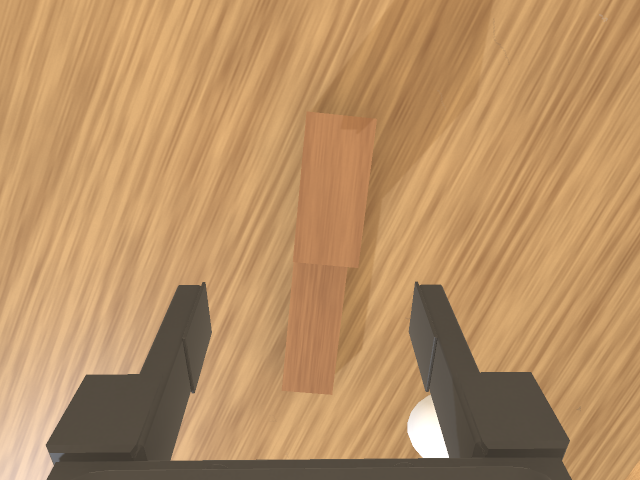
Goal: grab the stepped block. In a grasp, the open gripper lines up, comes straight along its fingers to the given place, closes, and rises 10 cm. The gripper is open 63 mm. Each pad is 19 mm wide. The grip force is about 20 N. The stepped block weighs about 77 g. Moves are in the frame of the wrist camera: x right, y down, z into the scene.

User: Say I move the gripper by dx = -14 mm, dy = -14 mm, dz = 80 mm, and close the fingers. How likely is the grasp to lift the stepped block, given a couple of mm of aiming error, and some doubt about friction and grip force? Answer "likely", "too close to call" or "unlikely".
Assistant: too close to call

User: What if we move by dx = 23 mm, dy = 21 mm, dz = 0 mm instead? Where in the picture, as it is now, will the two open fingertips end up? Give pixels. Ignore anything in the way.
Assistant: (284, 376) and (486, 375)

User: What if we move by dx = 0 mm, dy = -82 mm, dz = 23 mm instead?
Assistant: (224, 69) and (399, 70)

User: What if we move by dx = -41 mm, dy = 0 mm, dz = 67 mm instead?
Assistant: (153, 286) and (292, 286)

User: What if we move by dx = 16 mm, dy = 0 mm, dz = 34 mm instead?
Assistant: (272, 294) and (436, 294)

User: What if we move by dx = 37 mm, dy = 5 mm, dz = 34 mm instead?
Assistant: (326, 308) and (490, 307)

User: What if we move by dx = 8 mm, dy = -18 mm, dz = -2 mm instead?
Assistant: (234, 249) and (439, 249)
